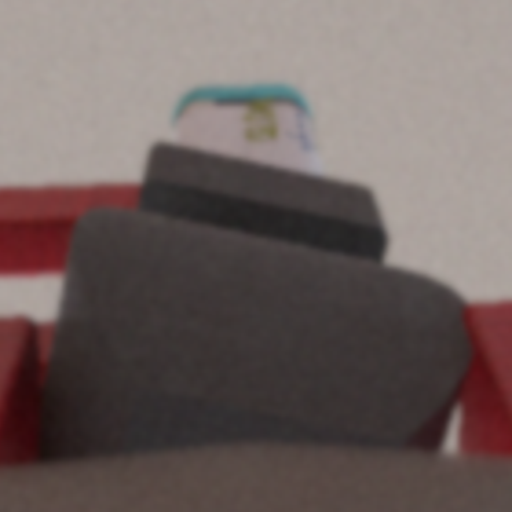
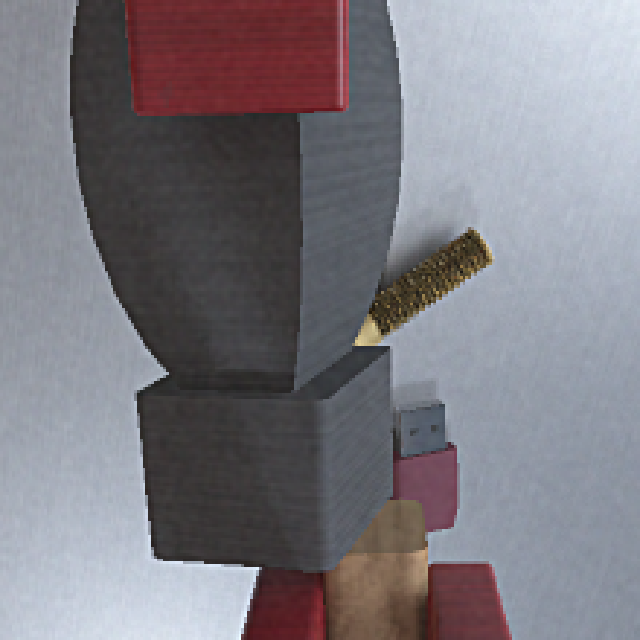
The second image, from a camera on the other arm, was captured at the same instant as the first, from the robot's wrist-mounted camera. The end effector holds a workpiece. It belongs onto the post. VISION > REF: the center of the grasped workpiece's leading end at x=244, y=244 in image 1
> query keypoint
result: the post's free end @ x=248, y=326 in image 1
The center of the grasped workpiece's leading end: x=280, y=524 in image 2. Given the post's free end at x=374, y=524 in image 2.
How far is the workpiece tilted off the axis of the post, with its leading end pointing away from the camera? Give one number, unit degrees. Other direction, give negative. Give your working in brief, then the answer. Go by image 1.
If it were straight, the workpiece would be seen about 18° from end-on
It's seen about 17° from end-on
Its rear end leans 18 - 17 = 1° toward the camera, so its leading end points away from the camera
Answer: 1

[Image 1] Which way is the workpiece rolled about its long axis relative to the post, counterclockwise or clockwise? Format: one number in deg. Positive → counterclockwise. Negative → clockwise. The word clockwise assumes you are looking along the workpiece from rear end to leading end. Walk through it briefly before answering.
Across its leading end, its midline runs from x=133, y=220 to x=354, y=268
Matched to the post, that would run from x=131, y=248 to x=358, y=240
So it's rolled about 15° clockwise
Answer: -15

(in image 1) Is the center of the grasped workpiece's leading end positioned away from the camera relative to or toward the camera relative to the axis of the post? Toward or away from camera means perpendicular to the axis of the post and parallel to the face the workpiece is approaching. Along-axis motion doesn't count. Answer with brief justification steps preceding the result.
Image 1: leading end at x=244, y=244, post at x=248, y=326
Image 2: leading end at x=280, y=524, post at x=374, y=524
Let g be the gap along the axis, d the offset away from image 1's camera, and s the offset to the right in image 1
s ≈ -0.1 mm
In image 1 it looks -9.7 mm out along the axis: 0.36 g + 0.93 d = -9.7
In image 2 it looks 0.2 mm out along the axis: 0.94 g + 0.33 s = 0.2
Solving: g = 0.2 mm, d = -10.5 mm
Answer: Toward

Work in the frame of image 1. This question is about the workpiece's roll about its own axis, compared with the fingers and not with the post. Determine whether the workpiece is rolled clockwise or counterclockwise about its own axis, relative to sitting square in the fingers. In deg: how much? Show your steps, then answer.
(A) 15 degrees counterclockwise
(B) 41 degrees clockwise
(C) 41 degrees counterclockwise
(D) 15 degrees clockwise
Across its leading end, its midline runs from x=133, y=220 to x=354, y=268
Square in the fingers, that would run from x=131, y=248 to x=358, y=240
So it's rolled about 15° clockwise
Answer: D
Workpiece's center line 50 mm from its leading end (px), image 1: x=251, y=415
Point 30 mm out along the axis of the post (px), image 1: x=252, y=431
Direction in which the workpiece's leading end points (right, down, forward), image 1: [0.03, -0.40, 0.92]
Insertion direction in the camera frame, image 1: [0.03, -0.41, 0.91]
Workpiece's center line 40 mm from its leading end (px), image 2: x=257, y=135
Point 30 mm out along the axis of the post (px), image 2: x=371, y=243
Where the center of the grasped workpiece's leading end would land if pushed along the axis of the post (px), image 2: x=280, y=526
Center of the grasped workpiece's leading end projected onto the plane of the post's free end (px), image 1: x=244, y=243
